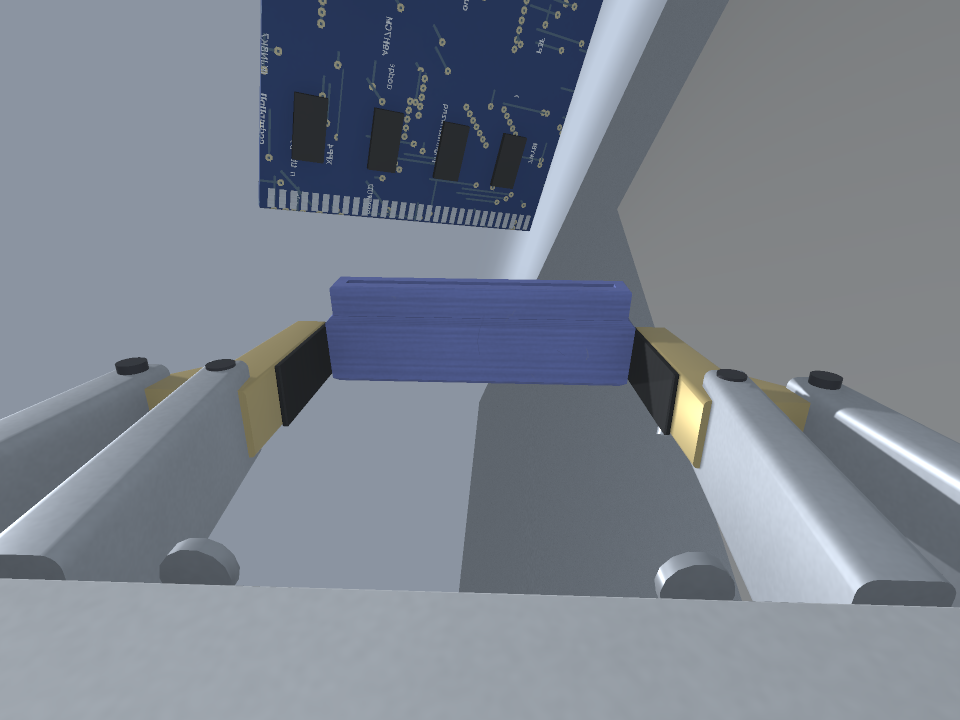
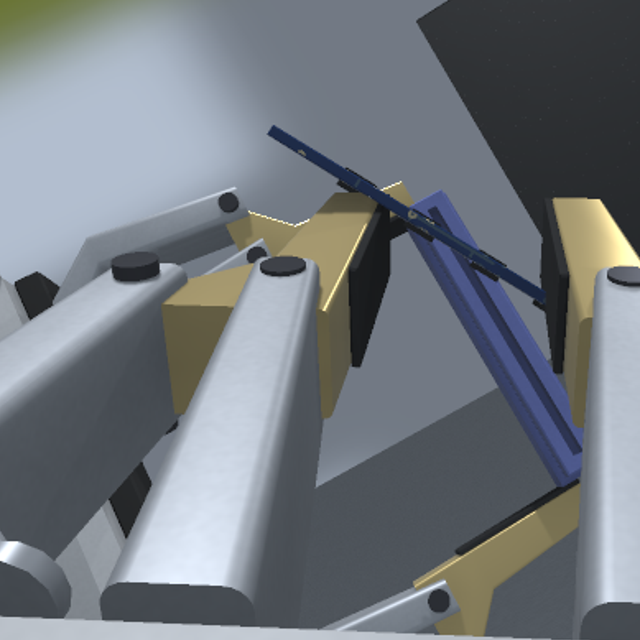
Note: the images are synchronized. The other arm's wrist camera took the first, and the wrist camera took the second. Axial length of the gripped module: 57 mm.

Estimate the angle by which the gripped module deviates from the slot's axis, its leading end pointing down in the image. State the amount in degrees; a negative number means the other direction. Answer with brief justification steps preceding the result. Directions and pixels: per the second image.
Leading end at (463, 251)
50 mm back along its center line: (465, 249)
If it were straight, that would be at (456, 157)
The difference has a component of 88.5 px down in the image
At about 6.58 px/mm, that's 88.5 / 6.58 = 13.4 mm
Its tail end leans asin(13.4 / 50) = 16° that way, so its leading end points up in the image
=> -16
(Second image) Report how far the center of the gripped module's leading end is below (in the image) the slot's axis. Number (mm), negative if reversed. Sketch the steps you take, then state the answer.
Leading end at (463, 251), slot at (502, 325)
Gap along the axis ≈ 14.4 mm
Pushed straight in, it lands at (464, 269)
Its miss has a component of 56.8 px up in the image
Scale that way ≈ 4.47 px/mm
Offset = 56.8 / 4.47 = 12.7 mm
=> -12.7
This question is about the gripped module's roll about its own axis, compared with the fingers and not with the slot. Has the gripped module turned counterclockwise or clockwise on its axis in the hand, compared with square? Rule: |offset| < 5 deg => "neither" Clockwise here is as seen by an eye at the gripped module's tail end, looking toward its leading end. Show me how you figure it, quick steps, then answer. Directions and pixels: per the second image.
Across its leading end, its midline runs from (338, 174) to (587, 327)
Square in the fingers, that would run from (317, 247) to (609, 255)
So it's rolled about 30° clockwise
=> clockwise
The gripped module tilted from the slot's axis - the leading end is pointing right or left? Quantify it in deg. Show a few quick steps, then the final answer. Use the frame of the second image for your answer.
Leading end at (463, 251)
50 mm back along its center line: (465, 249)
If it were straight, that would be at (456, 157)
The difference has a component of 8.0 px right
At about 6.95 px/mm, that's 8.0 / 6.95 = 1.2 mm
Its tail end leans asin(1.2 / 50) = 1° that way, so its leading end points left
=> 1 deg left
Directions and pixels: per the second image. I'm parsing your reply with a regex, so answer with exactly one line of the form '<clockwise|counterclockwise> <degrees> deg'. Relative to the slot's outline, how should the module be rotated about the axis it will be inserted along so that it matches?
clockwise 28 deg
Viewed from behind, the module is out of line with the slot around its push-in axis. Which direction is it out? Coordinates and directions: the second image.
Counterclockwise
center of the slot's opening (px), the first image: (480, 283)
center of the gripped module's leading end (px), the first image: (411, 220)
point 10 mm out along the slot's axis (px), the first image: (480, 240)
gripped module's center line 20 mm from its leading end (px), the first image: (429, 123)
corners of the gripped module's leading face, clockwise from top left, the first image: (264, 205), (522, 228), (526, 231), (265, 208)
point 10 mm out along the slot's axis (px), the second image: (503, 316)
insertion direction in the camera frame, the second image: [0.02, 0.26, 0.97]
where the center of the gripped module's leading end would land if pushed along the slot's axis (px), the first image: (415, 283)
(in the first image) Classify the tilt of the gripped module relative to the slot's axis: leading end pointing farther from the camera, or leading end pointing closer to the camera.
farther
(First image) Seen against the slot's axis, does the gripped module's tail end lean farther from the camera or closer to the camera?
closer
